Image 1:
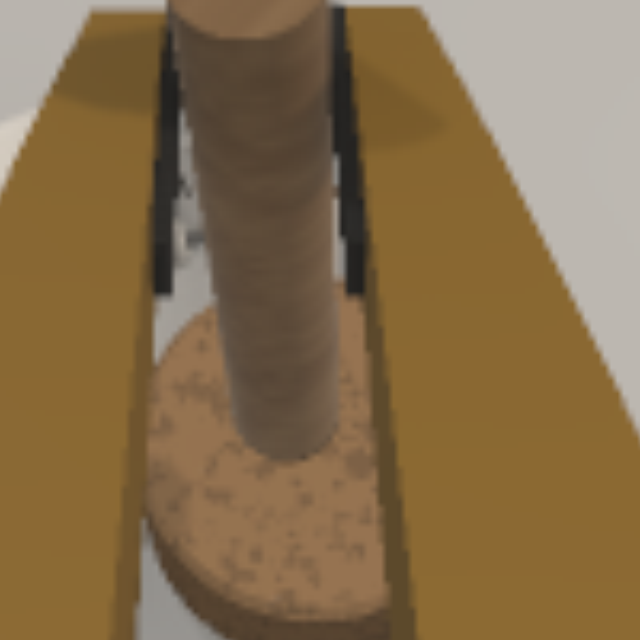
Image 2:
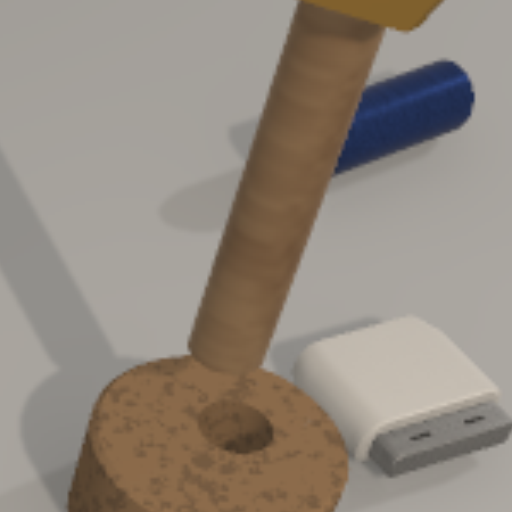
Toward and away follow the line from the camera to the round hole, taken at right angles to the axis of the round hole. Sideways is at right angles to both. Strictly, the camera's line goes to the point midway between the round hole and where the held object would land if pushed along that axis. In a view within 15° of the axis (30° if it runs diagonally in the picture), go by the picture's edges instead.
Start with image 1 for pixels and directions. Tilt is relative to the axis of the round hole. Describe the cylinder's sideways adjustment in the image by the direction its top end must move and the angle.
Right, 2.4°
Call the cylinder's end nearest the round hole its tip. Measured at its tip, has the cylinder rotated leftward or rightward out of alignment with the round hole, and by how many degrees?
Rightward, 2.4°
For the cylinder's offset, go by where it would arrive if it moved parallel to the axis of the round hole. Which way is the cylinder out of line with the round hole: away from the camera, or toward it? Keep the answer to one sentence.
It is out of line toward the camera.
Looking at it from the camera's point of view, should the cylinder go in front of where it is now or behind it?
behind
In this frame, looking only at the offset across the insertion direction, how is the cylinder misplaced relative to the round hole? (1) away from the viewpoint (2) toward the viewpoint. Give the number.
2
